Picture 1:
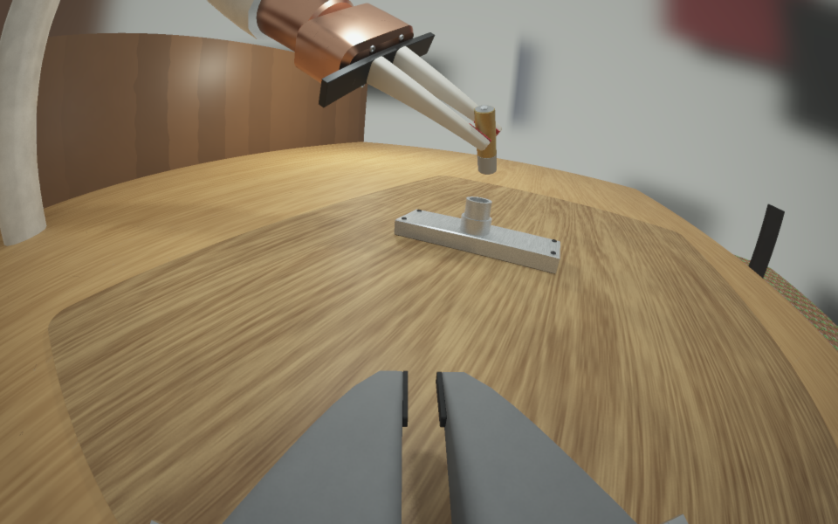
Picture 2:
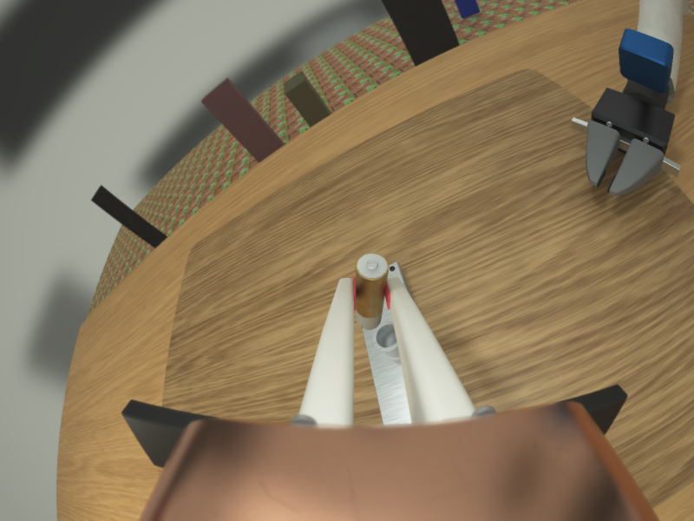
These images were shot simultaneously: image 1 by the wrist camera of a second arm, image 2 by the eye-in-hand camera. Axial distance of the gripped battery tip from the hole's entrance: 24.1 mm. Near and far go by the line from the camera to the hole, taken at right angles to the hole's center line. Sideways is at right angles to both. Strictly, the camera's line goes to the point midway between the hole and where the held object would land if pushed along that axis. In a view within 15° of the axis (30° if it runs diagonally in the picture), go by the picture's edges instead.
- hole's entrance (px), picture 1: (479, 199)
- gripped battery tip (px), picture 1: (487, 169)
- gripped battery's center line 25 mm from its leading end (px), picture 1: (486, 140)
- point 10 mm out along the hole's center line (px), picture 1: (481, 187)
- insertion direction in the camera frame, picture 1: [-0.09, 0.91, 0.41]
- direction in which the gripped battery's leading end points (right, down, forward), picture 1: [0.16, 0.65, 0.74]
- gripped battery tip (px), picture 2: (368, 318)
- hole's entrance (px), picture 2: (387, 335)
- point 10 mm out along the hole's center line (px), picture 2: (380, 330)
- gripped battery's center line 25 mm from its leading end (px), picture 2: (370, 295)
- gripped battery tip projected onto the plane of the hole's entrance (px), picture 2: (385, 332)
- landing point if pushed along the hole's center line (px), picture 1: (483, 200)

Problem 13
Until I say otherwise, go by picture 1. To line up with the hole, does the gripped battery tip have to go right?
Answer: no

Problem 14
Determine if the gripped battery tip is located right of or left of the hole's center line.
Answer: right

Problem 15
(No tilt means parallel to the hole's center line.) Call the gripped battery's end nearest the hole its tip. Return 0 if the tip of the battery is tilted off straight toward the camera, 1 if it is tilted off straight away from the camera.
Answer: 1

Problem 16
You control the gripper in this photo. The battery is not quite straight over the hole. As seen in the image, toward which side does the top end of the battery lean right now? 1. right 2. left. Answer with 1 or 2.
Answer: 2

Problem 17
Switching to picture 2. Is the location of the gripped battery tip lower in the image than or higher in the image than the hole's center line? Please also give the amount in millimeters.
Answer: 1 mm higher

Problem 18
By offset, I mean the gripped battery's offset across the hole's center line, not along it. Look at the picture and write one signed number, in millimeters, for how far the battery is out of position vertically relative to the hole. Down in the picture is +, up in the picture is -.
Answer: -1 mm

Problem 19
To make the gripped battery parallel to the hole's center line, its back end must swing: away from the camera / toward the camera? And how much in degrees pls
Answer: 18° away

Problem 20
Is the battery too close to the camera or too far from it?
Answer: Too far
